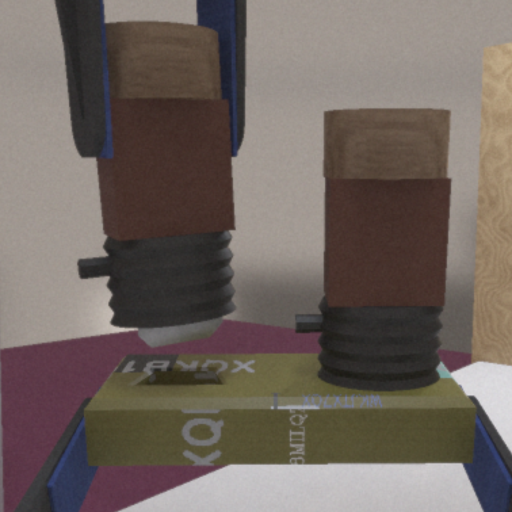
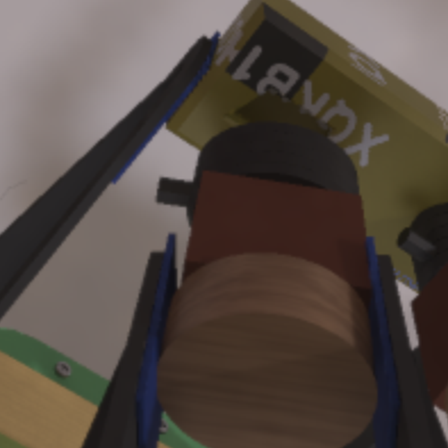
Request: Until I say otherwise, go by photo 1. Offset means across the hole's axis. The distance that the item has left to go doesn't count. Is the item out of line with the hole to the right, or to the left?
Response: left

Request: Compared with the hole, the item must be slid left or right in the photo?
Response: Right

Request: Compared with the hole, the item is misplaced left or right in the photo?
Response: Left

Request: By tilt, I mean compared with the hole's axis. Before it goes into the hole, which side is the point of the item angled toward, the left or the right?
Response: It's angled toward the right.

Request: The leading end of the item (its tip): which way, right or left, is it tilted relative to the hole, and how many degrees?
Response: Right, 1.9°

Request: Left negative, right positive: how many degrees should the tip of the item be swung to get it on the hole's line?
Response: -1.9°

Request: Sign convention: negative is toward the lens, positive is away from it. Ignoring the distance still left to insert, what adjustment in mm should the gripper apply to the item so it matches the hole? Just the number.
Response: 2.6

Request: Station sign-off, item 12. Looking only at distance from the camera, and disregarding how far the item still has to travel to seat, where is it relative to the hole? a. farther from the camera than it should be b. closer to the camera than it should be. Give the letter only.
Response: b
